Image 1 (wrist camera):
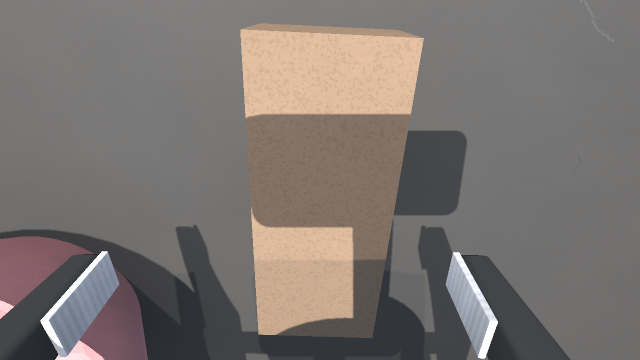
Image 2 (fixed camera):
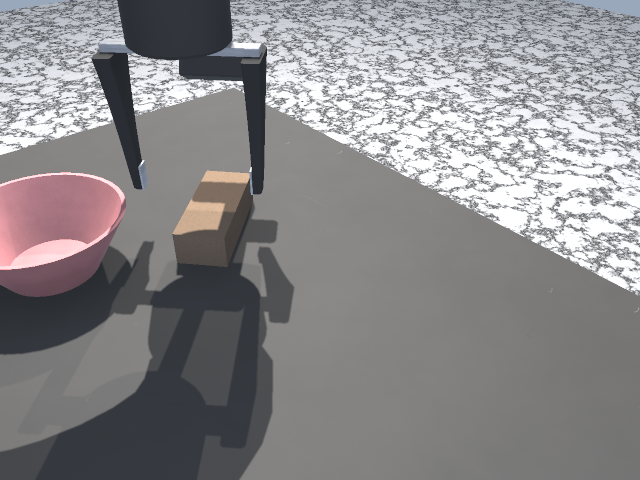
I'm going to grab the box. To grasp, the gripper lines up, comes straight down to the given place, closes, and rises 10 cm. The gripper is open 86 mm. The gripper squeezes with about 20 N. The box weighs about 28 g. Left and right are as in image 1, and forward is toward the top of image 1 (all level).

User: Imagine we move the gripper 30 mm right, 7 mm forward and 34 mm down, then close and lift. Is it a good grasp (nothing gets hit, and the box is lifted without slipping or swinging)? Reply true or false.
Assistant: true
